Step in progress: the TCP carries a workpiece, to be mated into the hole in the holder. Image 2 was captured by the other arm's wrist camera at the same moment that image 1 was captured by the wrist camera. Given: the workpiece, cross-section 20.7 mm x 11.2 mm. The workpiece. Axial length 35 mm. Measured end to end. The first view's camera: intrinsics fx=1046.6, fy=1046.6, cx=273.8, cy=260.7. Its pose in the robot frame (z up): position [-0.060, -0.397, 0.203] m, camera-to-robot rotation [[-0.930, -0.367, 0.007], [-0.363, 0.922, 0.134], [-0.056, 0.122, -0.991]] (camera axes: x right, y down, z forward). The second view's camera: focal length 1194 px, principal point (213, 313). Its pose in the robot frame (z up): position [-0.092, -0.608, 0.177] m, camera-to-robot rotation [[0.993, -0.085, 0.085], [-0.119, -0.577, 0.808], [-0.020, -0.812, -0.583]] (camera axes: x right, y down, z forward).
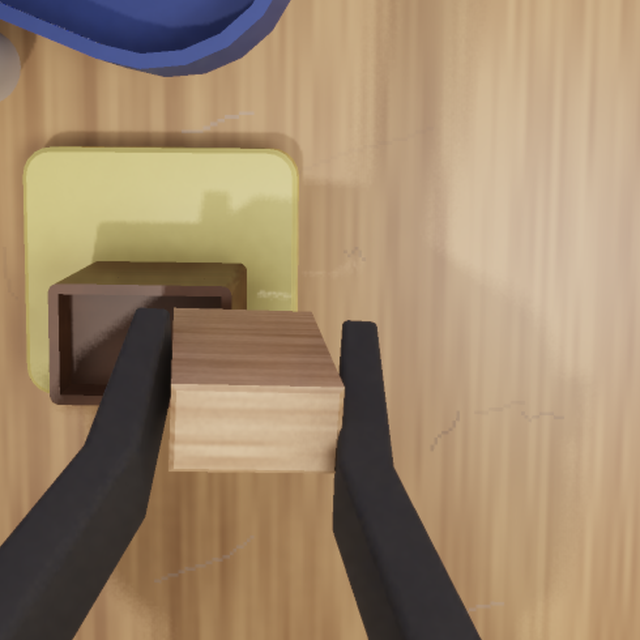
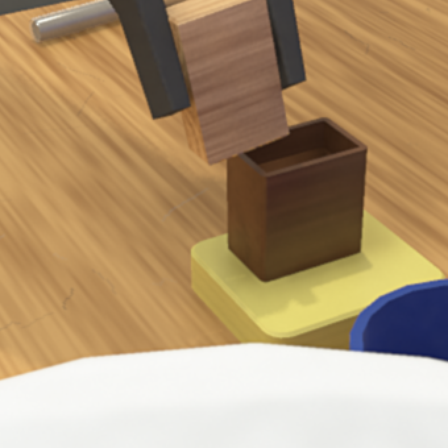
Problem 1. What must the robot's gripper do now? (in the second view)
Tilt the workpiece's rear end 10 degrees to the right, pivoting on its leading end. Twist it 3 degrees anticlockwise, as seen from its rear end. Move the workpiece 13 mm to the right and 10 mm away from the viewer. Then guide it straight in.
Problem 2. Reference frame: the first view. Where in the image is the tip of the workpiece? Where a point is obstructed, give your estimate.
(241, 344)
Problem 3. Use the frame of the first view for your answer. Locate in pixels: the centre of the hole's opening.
(139, 346)
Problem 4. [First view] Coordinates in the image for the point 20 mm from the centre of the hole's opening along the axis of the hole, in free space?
(113, 375)
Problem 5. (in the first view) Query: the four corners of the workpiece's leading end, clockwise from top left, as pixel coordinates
(177, 310), (306, 314), (303, 376), (175, 373)
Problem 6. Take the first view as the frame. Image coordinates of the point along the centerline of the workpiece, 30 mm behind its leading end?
(254, 417)
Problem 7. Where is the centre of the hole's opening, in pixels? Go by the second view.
(296, 145)
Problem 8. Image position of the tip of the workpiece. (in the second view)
(239, 143)
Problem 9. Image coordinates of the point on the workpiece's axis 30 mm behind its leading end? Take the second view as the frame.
(214, 20)
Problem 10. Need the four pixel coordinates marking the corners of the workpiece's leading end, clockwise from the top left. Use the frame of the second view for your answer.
(193, 151), (266, 122), (286, 135), (210, 165)
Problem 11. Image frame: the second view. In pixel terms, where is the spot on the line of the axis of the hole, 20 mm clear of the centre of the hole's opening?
(298, 68)
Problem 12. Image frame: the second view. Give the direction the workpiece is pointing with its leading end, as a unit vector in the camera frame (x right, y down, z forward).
[0.19, 0.81, 0.55]
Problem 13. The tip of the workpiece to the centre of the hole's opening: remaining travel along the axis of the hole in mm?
6 mm
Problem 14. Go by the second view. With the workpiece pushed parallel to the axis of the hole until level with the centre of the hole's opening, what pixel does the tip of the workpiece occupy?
(239, 165)
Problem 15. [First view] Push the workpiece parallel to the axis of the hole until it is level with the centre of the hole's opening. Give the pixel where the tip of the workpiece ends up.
(244, 336)
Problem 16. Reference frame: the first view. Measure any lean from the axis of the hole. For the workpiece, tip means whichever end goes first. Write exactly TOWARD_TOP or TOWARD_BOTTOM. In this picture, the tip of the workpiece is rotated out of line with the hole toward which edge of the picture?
TOWARD_TOP
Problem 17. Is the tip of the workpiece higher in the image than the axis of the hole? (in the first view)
Yes
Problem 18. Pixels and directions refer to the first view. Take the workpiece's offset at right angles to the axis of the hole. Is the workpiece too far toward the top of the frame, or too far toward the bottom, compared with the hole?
Too far toward the top
